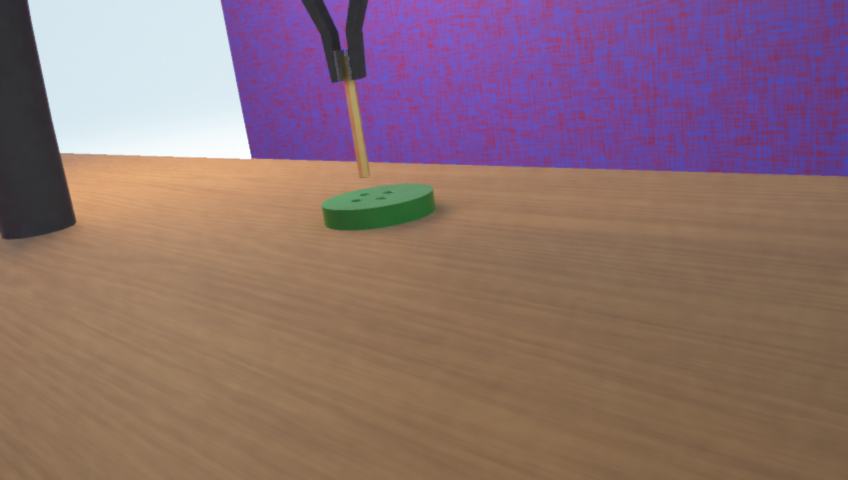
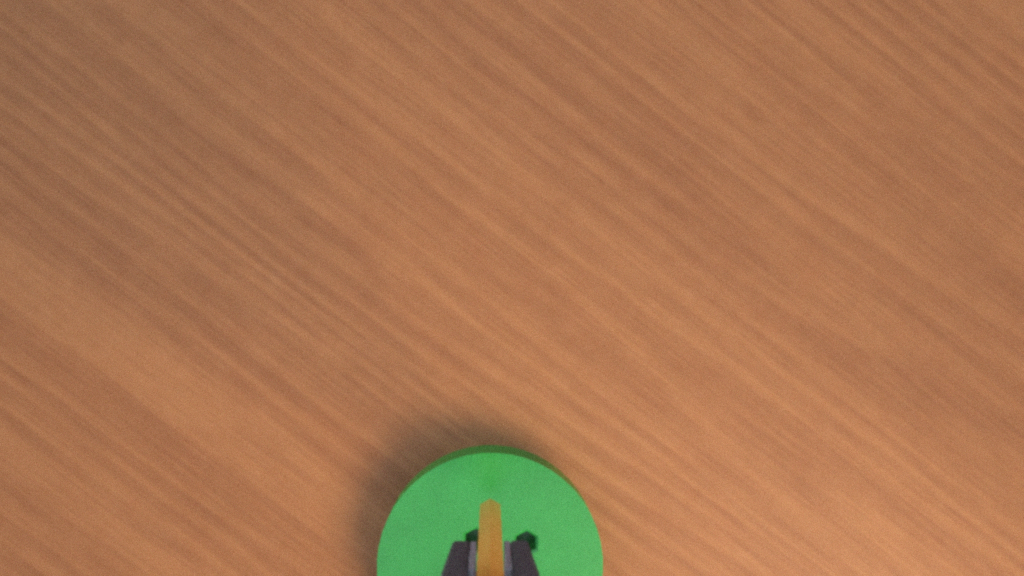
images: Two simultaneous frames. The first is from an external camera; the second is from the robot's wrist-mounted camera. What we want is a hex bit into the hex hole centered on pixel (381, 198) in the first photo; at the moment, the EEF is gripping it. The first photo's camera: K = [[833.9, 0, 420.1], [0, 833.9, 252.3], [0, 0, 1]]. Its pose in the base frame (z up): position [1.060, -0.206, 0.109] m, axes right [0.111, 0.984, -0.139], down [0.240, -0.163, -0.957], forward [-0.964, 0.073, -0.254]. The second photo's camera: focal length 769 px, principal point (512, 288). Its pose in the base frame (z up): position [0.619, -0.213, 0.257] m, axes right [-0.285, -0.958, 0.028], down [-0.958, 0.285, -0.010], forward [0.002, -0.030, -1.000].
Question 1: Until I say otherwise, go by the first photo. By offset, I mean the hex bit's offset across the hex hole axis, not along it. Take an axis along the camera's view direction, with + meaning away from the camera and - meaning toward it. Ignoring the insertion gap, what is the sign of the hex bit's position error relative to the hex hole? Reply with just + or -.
-

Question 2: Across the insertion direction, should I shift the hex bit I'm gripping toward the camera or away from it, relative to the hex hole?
I should shift it away from the camera.

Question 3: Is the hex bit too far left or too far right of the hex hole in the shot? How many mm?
Left, 8.3 mm

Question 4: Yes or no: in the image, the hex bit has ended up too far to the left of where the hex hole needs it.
Yes
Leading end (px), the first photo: (364, 177)
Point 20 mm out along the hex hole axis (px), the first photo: (376, 166)
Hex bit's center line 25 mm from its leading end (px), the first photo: (358, 136)
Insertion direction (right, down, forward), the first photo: [0.14, 0.96, 0.25]
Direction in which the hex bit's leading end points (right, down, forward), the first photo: [0.14, 0.96, 0.25]
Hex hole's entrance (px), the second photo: (475, 540)
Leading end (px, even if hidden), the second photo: (490, 509)
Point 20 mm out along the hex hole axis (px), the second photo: (473, 562)
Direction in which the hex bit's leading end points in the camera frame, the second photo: [-0.03, 0.01, 1.00]
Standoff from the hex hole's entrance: 16.6 mm
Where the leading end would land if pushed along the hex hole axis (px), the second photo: (490, 495)
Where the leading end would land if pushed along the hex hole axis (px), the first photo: (369, 203)
